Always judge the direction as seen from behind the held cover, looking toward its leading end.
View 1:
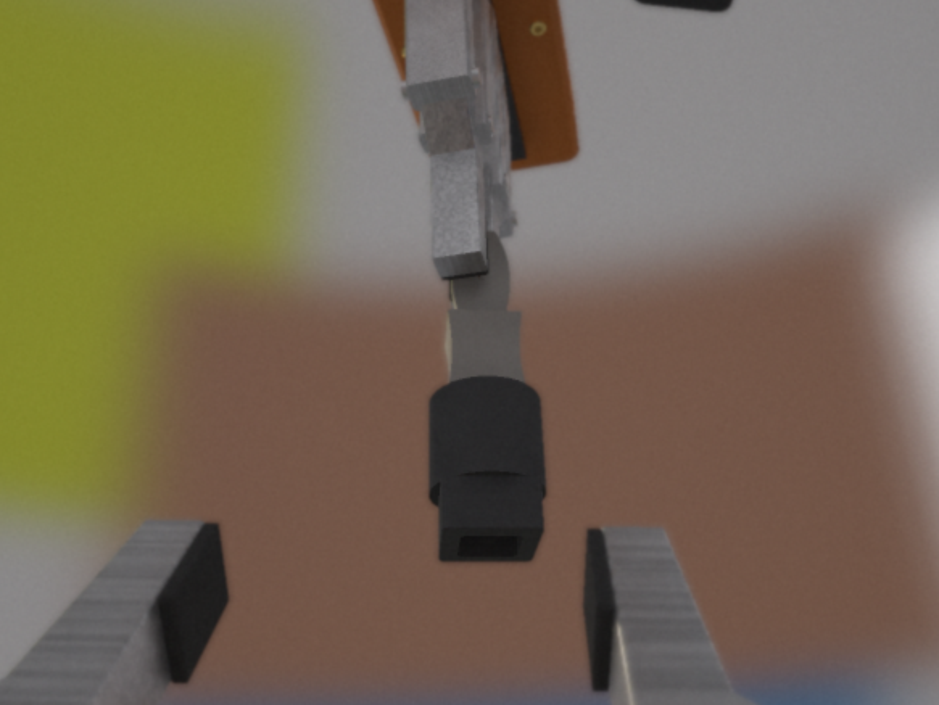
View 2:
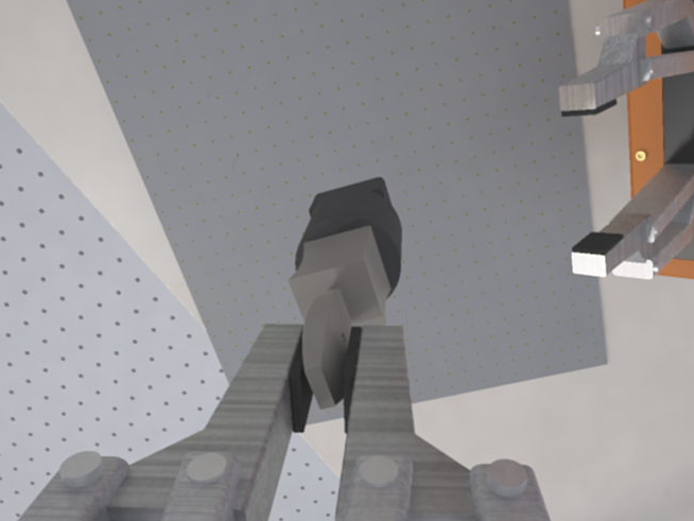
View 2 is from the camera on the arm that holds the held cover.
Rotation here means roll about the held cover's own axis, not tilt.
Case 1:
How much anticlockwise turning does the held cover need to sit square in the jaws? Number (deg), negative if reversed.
-16
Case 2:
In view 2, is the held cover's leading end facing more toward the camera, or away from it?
Away
